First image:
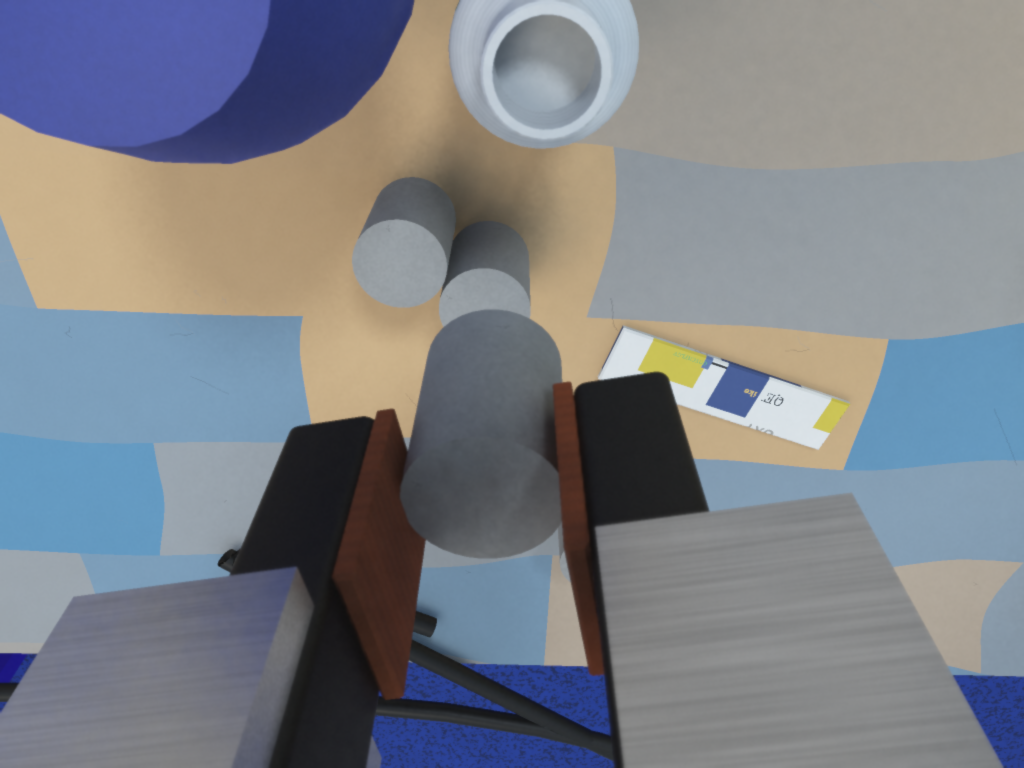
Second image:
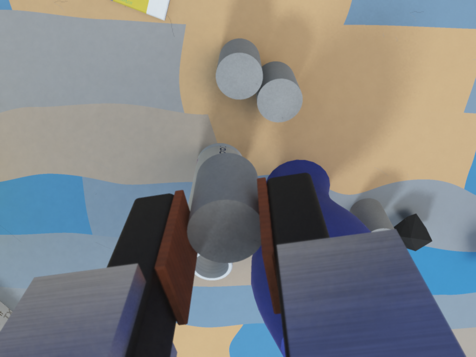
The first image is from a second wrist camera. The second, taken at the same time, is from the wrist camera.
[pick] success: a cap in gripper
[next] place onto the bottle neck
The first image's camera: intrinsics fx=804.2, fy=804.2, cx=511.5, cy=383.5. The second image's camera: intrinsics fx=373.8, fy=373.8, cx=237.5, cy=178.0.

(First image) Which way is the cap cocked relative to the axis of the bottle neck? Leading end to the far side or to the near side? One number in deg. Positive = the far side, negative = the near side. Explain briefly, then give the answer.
If it were straight, the cap would be seen about 31° from end-on
It's seen about 34° from end-on
Its rear end leans 34 - 31 = 3° to the far side, so its leading end points to the near side
Answer: -3
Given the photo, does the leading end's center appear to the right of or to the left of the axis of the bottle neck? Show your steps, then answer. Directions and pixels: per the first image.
Leading end at [494, 366], bottle neck at [546, 74]
Gap along the axis ≈ 2.8 mm
Pushed straight on, it lands at [494, 357]
Its miss has a component of 51.6 px left
Scale that way ≈ 6.92 px/mm
Offset = 51.6 / 6.92 = 7.5 mm
Answer: Left
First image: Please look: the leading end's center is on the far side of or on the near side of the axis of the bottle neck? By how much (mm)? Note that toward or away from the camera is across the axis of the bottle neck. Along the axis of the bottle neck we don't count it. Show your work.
The first image: leading end at [494, 366], bottle neck at [546, 74]
The second image: leading end at [227, 180], bottle neck at [211, 265]
Let g be the gap along the axis, d the offset away from the first image's camera, and s the offset to the right in the first image
s ≈ -7.5 mm
In the first image it looks 40.5 mm out along the axis: 0.19 g + 0.97 d + 0.17 s = 40.5
In the second image it looks -28.6 mm out along the axis: 0.71 g - 0.7 d + 0.08 s = -28.6
Solving: g = 2.5 mm, d = 42.6 mm
Answer: Far side, 42.6 mm
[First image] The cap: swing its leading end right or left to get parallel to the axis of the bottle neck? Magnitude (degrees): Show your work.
Leading end at [494, 366]
20 mm back along its center line: [487, 450]
If it were straight, that would be at [490, 442]
The difference has a component of 3.2 px left
At about 7.41 px/mm, that's 3.2 / 7.41 = 0.4 mm
Its rear end leans asin(0.4 / 20) = 1° that way, so its leading end points right
Answer: Left, 1 degree
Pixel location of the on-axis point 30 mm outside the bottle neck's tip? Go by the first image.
[556, 134]
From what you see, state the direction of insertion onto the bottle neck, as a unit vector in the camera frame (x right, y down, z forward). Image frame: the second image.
[0.01, -0.53, 0.85]
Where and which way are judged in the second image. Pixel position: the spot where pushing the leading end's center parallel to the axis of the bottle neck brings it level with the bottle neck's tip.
[227, 176]
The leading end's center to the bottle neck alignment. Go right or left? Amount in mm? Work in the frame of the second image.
Left, 3.4 mm
